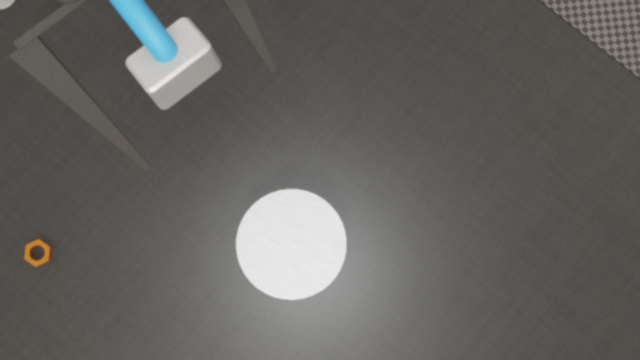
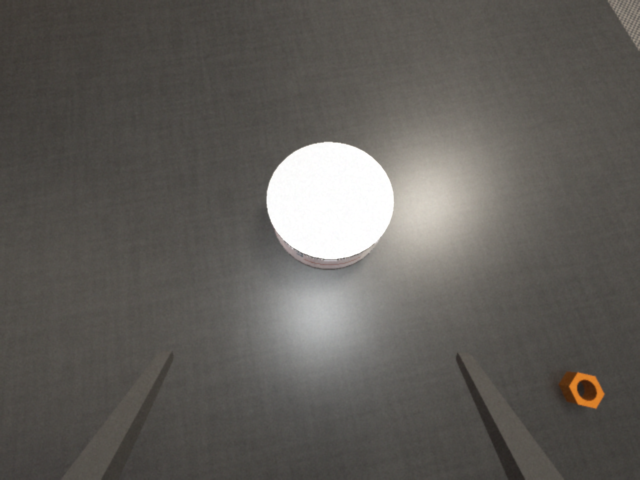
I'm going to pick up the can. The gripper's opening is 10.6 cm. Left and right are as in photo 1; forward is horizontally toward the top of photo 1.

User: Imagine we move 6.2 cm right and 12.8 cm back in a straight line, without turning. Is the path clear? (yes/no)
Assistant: yes
